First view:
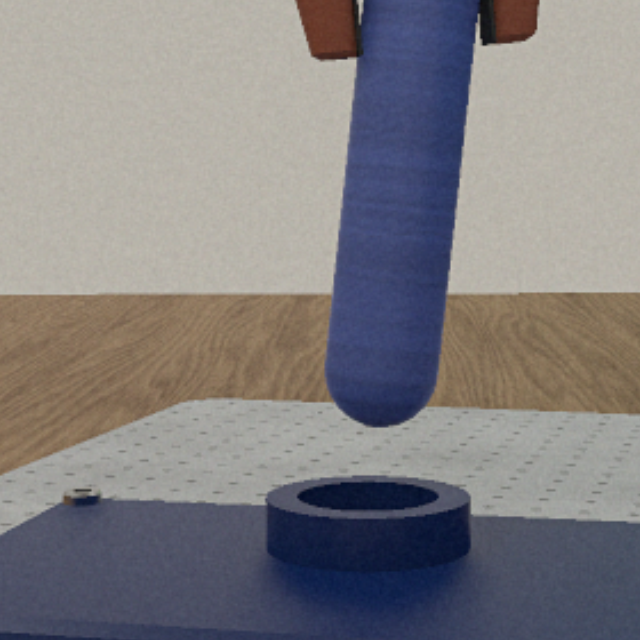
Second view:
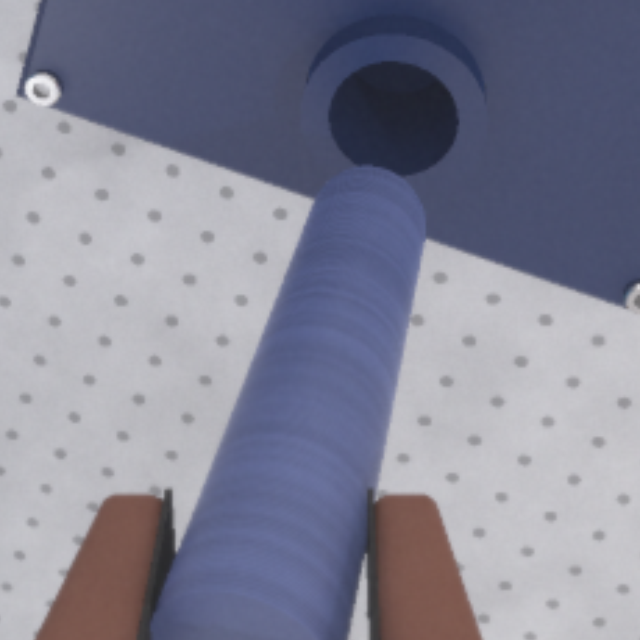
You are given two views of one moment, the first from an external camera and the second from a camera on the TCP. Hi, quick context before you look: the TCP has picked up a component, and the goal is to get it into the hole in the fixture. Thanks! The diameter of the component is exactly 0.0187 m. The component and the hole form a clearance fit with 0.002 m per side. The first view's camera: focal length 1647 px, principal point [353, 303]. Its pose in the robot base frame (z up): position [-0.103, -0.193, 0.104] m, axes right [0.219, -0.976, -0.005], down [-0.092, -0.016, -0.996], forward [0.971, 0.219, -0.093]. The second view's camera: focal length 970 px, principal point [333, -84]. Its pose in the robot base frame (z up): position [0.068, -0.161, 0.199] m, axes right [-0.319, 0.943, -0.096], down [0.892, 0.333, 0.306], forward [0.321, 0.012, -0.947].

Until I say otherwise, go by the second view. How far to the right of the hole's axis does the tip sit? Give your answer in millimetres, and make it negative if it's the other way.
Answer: -1.7
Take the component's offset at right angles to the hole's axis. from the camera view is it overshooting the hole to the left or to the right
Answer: to the left
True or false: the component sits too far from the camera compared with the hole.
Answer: True
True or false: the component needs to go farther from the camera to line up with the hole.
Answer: False
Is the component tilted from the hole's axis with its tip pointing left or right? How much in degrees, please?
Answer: Right, 6°
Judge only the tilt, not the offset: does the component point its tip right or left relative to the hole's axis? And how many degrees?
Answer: Right, 6°
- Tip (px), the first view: [375, 425]
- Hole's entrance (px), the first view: [367, 495]
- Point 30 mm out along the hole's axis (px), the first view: [367, 308]
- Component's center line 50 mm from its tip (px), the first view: [408, 121]
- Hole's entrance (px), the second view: [393, 120]
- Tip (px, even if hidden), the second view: [376, 193]
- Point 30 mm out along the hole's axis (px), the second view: [385, 224]
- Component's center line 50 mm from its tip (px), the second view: [307, 434]
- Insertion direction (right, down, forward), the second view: [0.10, -0.31, 0.95]
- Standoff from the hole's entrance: 9.9 mm
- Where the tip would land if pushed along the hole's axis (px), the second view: [379, 161]
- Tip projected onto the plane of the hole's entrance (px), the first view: [375, 485]
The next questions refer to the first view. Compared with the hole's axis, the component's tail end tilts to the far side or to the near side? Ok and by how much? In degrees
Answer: Far side, 1°
